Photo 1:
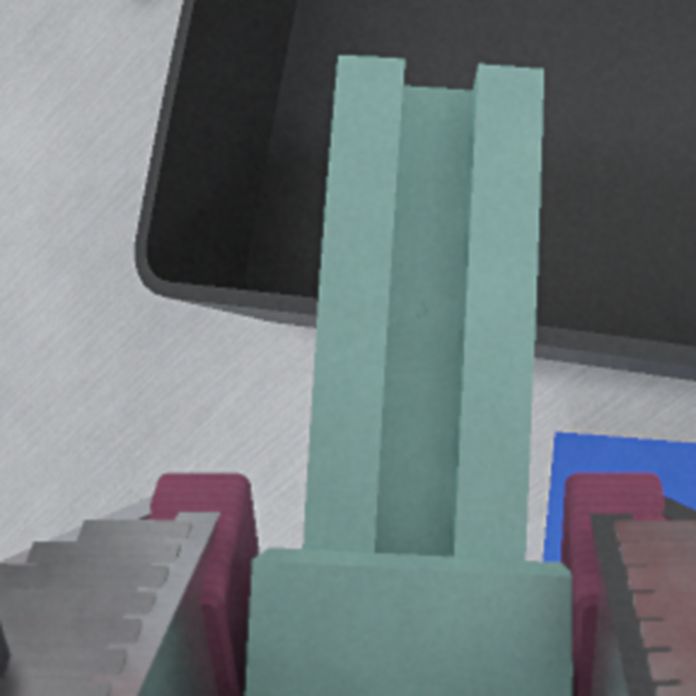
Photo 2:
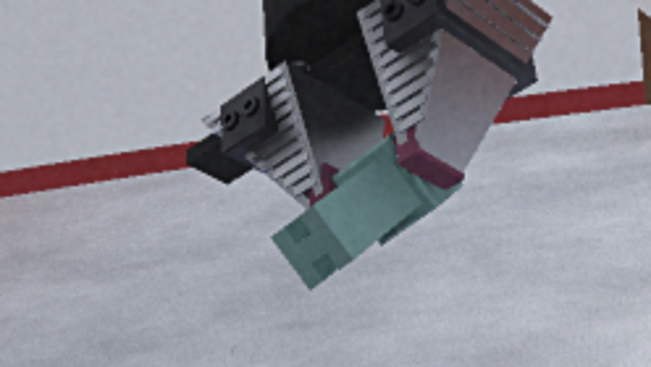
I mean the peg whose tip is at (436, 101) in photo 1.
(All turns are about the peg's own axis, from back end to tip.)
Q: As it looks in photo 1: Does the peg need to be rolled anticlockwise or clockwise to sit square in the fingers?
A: anticlockwise

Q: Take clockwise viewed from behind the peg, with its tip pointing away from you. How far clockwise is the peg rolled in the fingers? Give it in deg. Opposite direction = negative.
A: 4.6

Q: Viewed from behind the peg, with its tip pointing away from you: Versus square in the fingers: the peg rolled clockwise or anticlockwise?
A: clockwise

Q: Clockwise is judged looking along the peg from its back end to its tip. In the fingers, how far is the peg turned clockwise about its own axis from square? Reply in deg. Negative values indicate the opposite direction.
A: 4.6

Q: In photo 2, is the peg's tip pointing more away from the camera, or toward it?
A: toward
